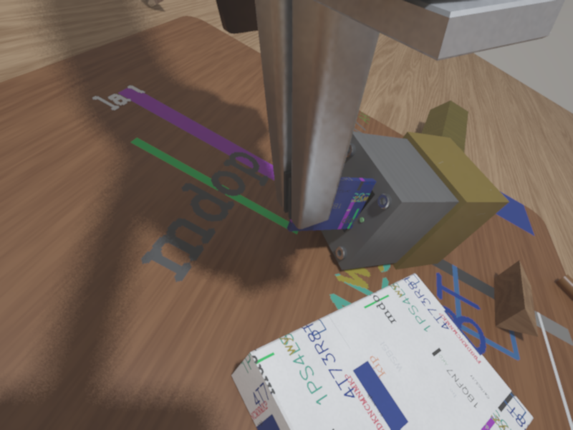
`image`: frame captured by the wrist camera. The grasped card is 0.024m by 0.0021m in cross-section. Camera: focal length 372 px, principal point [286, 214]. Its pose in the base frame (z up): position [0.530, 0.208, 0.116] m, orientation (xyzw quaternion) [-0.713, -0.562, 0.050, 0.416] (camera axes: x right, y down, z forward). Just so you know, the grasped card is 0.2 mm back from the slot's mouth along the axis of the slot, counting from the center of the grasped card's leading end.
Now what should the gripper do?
Roll the grasped card 11.5° clockwise, as seen from its back end. Move the grasped card 3.2 mm toward the bottom of the picture and 3.2 mm away from the viewer. Then push it straight in.

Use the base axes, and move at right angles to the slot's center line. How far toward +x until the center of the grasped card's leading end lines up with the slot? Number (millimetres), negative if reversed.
0.4

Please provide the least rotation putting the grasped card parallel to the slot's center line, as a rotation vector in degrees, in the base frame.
[0, 0, 1]

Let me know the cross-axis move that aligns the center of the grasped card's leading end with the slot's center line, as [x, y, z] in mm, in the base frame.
[0.4, 0.0, -4.5]

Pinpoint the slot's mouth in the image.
[357, 212]

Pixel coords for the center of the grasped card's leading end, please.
[362, 204]

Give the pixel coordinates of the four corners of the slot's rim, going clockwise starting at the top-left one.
[371, 189], [375, 194], [344, 233], [341, 228]

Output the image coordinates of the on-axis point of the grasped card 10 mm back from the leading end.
[343, 204]

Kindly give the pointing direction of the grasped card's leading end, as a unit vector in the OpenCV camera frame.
[0.85, -0.02, 0.53]

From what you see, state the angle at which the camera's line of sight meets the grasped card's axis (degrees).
46.6°

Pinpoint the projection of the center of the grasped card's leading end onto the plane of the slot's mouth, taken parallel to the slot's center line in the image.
[362, 204]

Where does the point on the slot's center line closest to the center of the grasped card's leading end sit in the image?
[357, 212]
